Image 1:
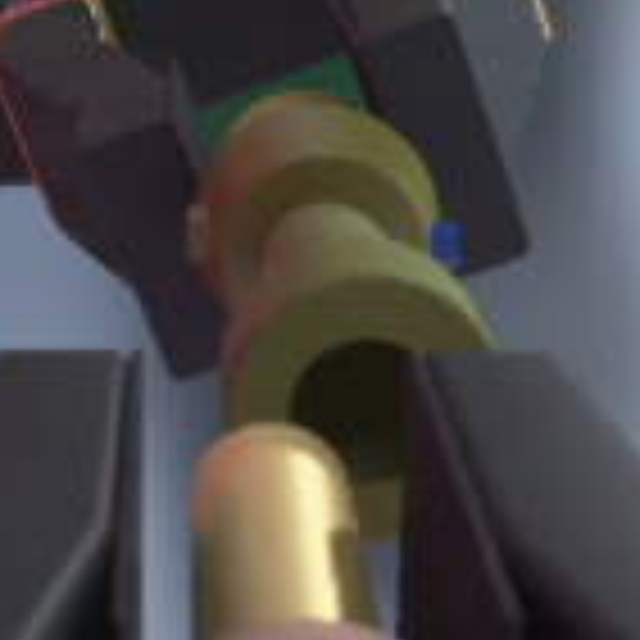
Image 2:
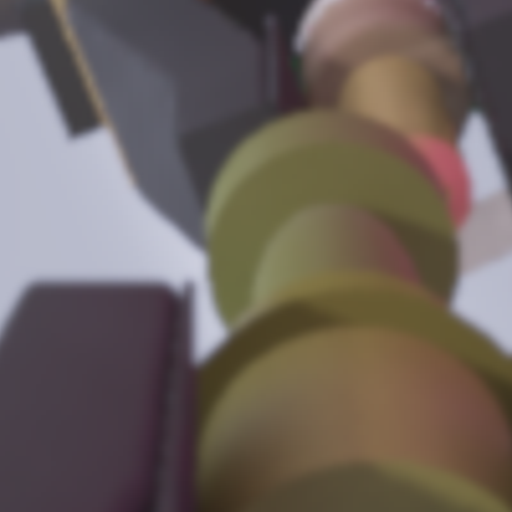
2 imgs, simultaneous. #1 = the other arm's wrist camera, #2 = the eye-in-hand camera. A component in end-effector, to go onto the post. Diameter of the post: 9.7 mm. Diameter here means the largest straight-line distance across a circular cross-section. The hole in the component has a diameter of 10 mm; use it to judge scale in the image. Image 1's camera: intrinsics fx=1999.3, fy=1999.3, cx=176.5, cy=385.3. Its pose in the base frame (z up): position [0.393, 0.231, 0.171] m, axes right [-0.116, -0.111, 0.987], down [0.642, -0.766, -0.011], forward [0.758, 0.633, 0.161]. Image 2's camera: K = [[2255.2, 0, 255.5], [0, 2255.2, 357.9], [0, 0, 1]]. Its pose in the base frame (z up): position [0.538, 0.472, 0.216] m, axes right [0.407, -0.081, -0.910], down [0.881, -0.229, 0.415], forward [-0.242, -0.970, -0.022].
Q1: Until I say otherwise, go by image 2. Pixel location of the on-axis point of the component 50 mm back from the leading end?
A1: [356, 477]

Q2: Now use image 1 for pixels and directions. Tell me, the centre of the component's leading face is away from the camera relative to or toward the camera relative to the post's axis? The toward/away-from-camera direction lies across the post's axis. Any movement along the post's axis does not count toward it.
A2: Toward

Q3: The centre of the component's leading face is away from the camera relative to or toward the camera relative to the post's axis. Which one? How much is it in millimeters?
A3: Toward, 1 mm

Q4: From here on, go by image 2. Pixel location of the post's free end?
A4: [414, 201]

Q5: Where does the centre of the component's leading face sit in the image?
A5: [328, 227]

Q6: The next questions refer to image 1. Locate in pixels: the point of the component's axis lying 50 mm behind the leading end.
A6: [315, 226]

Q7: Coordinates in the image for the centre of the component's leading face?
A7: [366, 413]

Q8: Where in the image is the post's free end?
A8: [268, 487]

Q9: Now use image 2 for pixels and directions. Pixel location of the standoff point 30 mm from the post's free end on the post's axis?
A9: [445, 320]

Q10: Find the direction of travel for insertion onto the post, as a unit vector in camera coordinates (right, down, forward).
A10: [0.00, -0.33, 0.95]

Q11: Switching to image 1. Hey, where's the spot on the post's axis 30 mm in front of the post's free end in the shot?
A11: [250, 342]

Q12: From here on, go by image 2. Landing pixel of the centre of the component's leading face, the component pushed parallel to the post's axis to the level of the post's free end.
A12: [326, 203]

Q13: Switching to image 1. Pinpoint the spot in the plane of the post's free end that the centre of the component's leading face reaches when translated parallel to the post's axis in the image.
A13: [376, 451]

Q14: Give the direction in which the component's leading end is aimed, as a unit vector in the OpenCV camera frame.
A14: [0.00, 0.32, -0.95]

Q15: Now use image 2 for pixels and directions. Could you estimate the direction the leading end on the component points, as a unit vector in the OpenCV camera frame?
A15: [0.00, -0.33, 0.95]

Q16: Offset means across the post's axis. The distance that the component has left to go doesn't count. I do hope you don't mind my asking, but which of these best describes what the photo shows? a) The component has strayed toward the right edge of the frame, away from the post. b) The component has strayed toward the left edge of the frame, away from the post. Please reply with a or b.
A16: b

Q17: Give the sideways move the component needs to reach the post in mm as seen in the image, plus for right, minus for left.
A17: +7 mm
